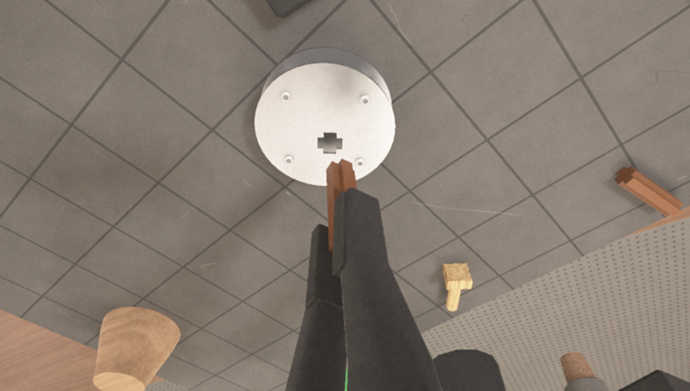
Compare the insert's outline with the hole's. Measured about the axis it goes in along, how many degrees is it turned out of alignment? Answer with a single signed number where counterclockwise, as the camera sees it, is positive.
-27 degrees
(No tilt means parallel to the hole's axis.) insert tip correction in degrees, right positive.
3
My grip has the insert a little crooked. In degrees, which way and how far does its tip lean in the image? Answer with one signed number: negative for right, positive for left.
3°
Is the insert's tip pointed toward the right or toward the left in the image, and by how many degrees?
Toward the left, 3°
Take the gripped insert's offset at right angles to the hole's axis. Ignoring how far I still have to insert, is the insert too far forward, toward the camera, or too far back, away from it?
It's too far forward.
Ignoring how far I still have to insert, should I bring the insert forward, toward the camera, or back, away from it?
I should bring it back.
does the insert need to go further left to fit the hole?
yes
